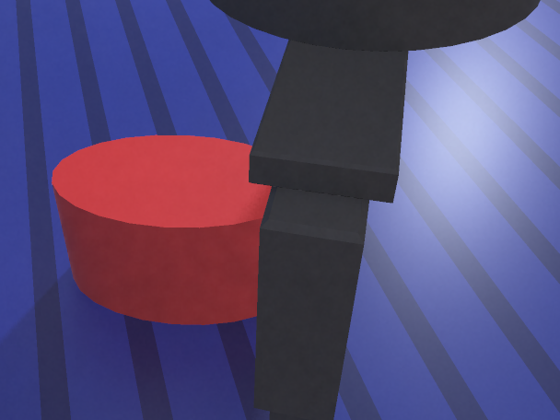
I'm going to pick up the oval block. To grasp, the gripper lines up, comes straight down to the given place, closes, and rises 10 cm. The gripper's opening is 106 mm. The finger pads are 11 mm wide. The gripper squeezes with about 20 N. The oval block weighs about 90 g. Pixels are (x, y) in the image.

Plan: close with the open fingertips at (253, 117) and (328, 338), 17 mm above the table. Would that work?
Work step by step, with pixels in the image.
Way in: clear.
The fingers overlap it by 25 mm from their tips.
They meet a corner or a slope.
That's too steep for friction to hold.
Answer: No
